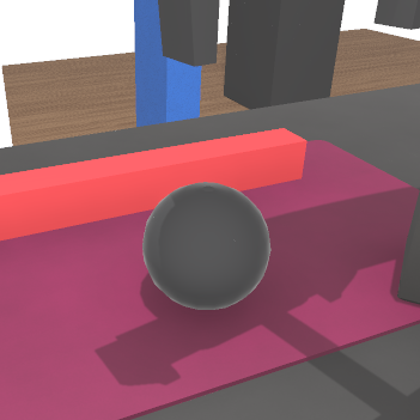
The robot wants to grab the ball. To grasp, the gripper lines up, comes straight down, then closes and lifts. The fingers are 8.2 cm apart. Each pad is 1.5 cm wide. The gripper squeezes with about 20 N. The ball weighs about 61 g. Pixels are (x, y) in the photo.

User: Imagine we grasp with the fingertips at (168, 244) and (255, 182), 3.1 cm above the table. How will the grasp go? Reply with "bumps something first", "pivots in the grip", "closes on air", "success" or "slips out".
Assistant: bumps something first
